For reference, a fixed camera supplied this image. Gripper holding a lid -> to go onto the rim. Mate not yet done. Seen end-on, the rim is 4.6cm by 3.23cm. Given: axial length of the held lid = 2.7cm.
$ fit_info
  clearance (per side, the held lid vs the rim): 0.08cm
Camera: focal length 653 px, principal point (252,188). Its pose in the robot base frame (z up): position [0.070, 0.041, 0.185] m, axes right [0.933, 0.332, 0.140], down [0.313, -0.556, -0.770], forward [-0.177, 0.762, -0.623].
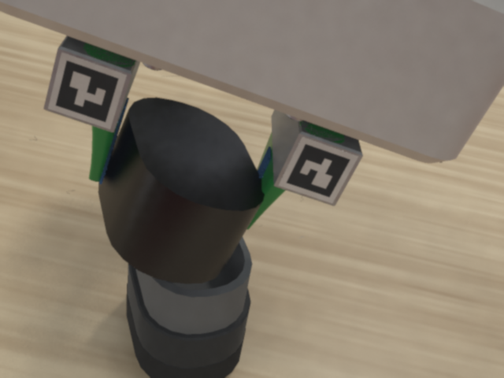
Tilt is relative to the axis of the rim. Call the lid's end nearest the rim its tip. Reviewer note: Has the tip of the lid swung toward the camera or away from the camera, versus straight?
The tip has swung 5° toward the camera.
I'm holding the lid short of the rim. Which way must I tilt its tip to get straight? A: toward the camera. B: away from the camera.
B
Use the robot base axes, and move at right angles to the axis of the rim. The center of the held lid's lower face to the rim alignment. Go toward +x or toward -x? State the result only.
+x
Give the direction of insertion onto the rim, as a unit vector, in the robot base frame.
[0.00, 0.00, -1.00]
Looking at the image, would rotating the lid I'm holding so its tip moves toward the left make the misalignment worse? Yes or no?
Yes
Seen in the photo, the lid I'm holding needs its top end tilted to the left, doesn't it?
Yes
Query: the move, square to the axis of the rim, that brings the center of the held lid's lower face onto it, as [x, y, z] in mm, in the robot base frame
[7.8, 7.7, 0.0]
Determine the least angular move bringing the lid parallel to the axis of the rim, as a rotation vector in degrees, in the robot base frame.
[11, -14, 0]
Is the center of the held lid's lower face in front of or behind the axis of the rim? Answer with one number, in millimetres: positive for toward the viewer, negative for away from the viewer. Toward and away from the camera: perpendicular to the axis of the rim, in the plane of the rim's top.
4
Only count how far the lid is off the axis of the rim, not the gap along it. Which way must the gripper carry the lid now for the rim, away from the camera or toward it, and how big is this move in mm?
Away from the camera, 4 mm.
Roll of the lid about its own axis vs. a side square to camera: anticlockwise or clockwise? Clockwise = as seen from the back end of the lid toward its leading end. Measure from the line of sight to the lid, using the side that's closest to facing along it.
anticlockwise
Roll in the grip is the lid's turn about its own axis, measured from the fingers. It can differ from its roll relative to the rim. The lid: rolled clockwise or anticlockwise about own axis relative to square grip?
anticlockwise
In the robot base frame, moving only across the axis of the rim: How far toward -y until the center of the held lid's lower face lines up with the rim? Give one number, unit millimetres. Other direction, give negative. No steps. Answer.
-8
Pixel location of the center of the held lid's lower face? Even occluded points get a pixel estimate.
(161,221)
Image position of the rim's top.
(192,240)
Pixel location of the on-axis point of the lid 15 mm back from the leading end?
(180,182)
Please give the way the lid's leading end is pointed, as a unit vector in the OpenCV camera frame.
[-0.43, 0.76, 0.49]
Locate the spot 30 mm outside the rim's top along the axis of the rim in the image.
(201,164)
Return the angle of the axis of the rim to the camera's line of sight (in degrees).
46
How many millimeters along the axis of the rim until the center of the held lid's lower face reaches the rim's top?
11 mm
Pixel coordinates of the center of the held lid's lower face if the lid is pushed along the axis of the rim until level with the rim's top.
(159,248)
